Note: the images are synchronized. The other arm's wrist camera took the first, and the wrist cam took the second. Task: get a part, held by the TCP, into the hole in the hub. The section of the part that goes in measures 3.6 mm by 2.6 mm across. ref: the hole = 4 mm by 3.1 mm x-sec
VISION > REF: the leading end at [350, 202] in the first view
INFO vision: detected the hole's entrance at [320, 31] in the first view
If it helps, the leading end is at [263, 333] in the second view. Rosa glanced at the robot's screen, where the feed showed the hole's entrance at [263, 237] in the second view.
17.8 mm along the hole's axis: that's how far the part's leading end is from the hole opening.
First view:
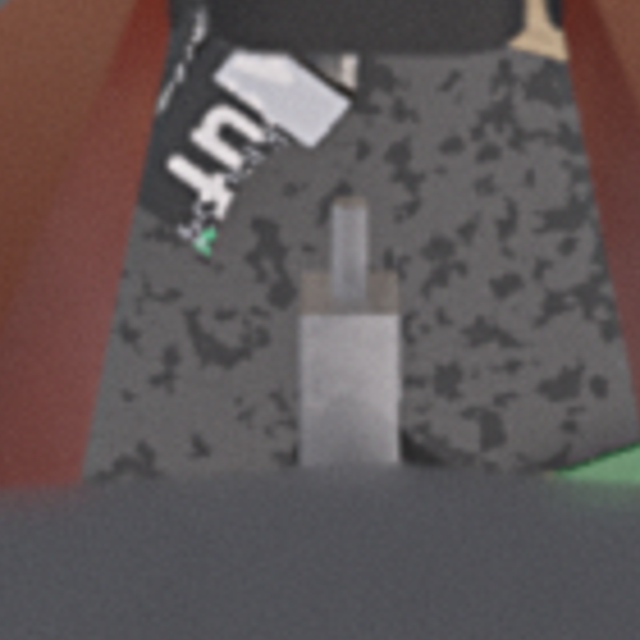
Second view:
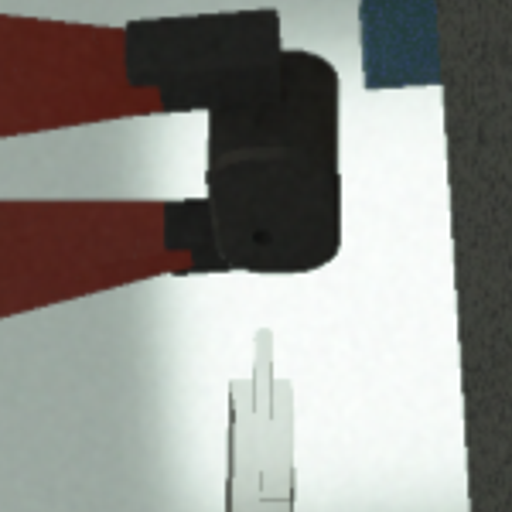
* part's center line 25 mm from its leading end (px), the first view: [349, 436]
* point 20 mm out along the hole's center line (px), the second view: [260, 357]
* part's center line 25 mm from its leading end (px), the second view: [260, 502]
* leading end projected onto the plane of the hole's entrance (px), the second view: [266, 226]
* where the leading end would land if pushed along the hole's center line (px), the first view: [350, 29]
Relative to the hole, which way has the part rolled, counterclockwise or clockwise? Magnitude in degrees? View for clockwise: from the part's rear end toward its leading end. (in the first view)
Can't tell exactly from this view: somewhere between 13° clockwise and 21° counterclockwise. A closer look or another angle would help.
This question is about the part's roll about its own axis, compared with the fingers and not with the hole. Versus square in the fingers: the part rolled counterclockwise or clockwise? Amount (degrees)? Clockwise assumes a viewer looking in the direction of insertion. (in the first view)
Can't tell exactly from this view: probably between 15° clockwise and 18° counterclockwise. I'd look again from closer, or from another side.
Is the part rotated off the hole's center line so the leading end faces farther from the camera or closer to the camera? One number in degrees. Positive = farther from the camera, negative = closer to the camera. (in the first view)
0
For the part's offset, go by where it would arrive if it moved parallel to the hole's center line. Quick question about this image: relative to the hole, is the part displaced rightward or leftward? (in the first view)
It's displaced rightward.
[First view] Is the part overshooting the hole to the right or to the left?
right
